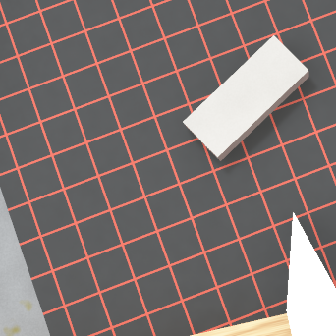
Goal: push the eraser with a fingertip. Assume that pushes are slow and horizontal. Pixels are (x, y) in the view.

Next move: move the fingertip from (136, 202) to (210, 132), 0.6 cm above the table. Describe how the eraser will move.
It slides along with almost no turn.
